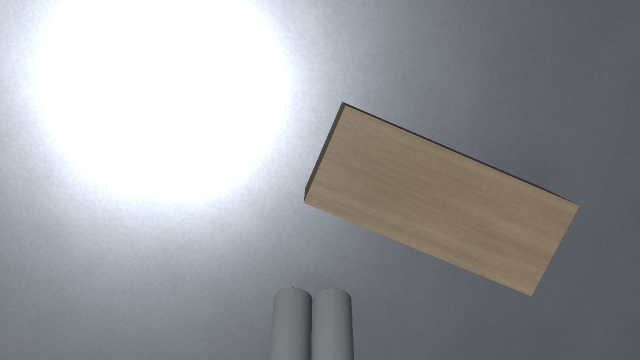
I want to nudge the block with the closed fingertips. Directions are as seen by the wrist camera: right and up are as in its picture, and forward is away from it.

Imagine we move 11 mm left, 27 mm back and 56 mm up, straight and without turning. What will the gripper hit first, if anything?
The block
